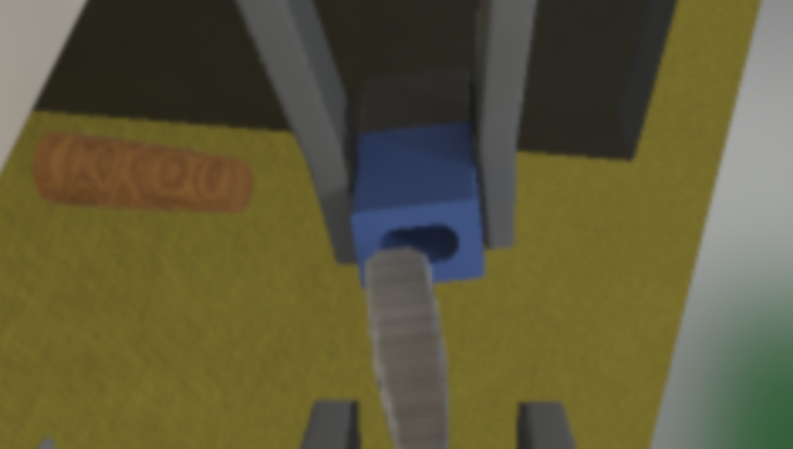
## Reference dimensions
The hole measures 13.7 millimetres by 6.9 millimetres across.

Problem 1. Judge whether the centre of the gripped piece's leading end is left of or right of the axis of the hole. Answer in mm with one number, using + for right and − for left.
-3.9
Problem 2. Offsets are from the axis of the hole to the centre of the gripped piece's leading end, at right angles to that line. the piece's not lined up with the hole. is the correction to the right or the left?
to the right
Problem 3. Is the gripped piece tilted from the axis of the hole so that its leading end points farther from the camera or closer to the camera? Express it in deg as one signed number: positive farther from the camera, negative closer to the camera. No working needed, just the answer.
1
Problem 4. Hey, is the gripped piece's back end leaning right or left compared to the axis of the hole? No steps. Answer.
right
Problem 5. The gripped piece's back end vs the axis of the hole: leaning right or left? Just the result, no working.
right
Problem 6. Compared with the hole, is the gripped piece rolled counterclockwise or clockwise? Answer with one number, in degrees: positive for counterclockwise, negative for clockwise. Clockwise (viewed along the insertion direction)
-2
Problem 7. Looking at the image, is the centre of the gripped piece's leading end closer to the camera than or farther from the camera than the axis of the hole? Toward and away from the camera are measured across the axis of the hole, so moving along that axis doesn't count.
closer
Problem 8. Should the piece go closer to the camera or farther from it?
Farther
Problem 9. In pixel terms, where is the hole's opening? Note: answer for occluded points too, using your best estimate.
[418, 245]
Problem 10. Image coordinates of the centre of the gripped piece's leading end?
[394, 254]
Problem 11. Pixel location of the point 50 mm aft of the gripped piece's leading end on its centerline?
[416, 411]
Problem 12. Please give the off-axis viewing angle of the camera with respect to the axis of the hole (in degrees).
25°
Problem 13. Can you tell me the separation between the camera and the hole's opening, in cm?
26.0 cm
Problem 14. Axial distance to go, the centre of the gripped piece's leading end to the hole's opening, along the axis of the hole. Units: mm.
11.4 mm
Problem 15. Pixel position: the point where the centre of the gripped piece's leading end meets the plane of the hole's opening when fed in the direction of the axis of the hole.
[395, 225]
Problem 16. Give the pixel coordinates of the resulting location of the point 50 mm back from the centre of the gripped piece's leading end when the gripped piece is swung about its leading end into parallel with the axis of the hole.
[388, 416]
